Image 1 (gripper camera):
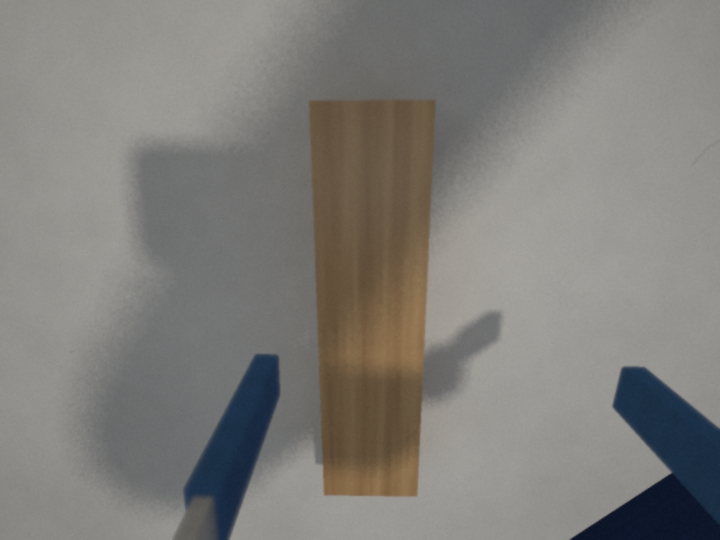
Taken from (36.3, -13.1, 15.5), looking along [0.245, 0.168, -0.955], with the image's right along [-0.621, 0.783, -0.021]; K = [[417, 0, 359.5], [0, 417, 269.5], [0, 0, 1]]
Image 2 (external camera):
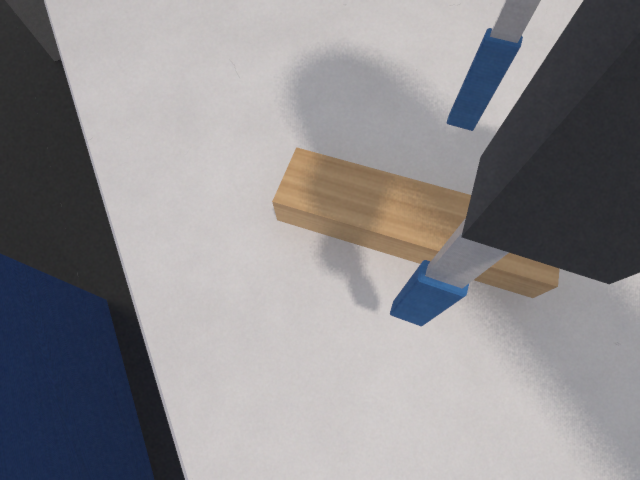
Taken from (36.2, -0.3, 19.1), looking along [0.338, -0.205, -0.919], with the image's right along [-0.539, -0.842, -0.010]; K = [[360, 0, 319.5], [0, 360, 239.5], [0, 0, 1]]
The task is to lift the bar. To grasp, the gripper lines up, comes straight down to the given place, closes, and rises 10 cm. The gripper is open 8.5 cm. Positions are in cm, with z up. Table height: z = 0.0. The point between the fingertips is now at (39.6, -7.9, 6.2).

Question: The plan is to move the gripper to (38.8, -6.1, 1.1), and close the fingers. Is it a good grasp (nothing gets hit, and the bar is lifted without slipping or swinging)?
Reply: No

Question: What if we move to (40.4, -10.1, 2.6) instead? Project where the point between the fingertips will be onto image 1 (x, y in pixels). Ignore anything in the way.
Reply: (363, 301)

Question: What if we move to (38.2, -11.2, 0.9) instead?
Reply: (376, 220)
